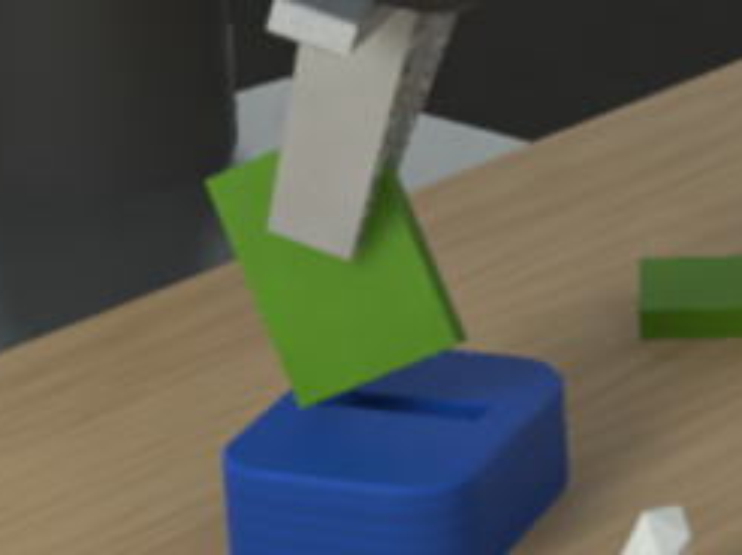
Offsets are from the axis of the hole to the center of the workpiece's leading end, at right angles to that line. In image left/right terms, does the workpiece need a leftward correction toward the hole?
No
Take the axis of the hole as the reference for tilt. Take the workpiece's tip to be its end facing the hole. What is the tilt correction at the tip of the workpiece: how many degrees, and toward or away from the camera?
20° away from the camera
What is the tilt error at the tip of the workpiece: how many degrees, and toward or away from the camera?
20° toward the camera
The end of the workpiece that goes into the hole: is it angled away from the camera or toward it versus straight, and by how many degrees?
Toward the camera, 20°
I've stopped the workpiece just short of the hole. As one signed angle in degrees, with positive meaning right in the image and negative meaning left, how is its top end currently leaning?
-19°
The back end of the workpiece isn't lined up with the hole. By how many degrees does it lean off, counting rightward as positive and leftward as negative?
-19°
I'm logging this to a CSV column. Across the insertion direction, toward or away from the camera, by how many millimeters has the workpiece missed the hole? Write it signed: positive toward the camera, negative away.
7.5
